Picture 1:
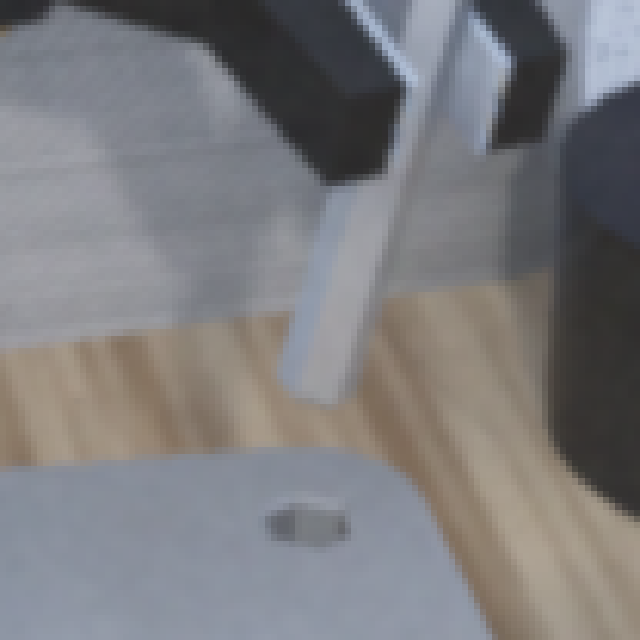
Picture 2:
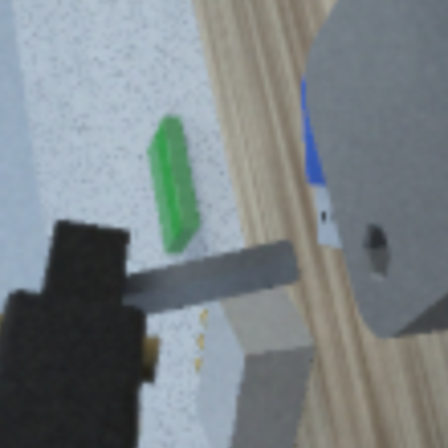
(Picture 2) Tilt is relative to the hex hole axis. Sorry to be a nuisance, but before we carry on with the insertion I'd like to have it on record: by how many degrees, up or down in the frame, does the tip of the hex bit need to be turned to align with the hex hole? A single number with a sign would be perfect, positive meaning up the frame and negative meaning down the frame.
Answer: -6.6°

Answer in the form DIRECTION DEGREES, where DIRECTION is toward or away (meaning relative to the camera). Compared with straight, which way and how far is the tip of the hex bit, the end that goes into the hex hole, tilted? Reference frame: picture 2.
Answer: toward 12.7

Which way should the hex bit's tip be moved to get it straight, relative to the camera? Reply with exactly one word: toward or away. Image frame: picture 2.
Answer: away

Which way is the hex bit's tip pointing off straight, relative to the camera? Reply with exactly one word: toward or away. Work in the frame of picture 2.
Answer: toward
